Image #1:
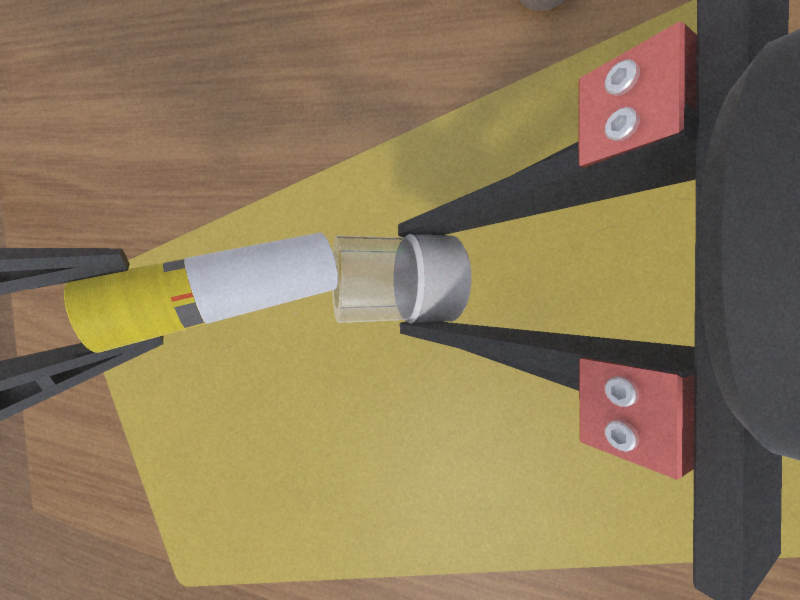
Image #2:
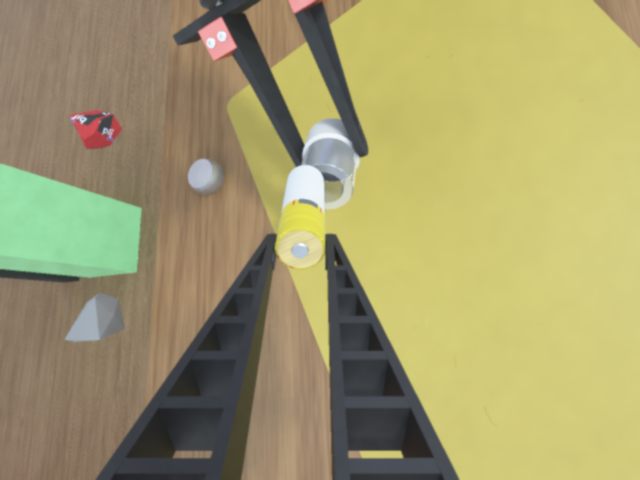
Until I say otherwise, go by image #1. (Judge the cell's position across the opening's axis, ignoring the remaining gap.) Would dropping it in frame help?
Yes

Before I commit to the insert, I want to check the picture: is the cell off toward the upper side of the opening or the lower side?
It's off toward the upper side in the picture.

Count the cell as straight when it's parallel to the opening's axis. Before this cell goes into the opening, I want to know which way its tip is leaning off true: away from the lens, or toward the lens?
Away from the lens

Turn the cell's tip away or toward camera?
toward

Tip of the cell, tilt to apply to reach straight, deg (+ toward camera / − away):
10°

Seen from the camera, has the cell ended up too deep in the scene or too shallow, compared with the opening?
Too shallow

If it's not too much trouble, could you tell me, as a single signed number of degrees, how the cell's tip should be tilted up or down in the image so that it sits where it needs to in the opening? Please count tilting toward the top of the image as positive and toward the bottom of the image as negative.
-13°

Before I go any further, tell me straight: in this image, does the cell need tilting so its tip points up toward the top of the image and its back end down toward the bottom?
No
